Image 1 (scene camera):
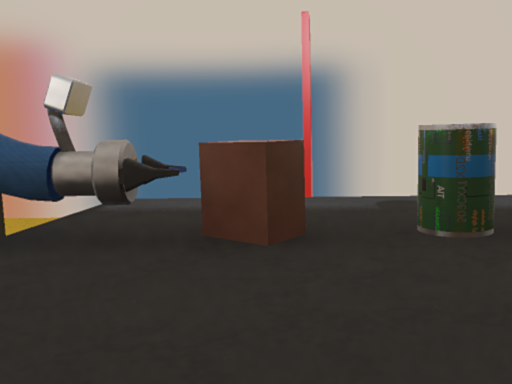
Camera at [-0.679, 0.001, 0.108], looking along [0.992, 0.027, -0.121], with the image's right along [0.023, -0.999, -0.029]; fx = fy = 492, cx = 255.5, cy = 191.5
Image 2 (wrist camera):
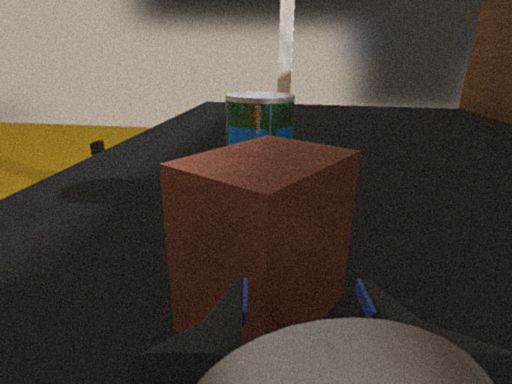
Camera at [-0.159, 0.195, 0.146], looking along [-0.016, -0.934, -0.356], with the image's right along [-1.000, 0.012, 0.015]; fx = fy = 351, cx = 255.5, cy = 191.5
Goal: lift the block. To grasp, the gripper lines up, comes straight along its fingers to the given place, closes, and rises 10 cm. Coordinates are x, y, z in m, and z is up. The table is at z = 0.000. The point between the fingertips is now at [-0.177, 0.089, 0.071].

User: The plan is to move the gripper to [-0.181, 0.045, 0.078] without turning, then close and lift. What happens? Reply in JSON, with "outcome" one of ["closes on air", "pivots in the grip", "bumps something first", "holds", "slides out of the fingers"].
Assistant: {"outcome": "bumps something first"}

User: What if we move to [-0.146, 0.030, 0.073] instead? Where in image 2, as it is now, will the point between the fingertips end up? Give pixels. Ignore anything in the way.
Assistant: [226, 210]

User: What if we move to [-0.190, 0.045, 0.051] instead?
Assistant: [312, 264]

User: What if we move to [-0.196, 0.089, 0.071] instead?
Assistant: [353, 284]

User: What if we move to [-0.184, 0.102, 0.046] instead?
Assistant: [319, 364]

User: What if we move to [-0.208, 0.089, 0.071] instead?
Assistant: [385, 284]

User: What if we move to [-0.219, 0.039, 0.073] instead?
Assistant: [371, 218]

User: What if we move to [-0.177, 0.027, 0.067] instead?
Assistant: [285, 219]

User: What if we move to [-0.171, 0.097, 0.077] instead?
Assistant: [287, 282]
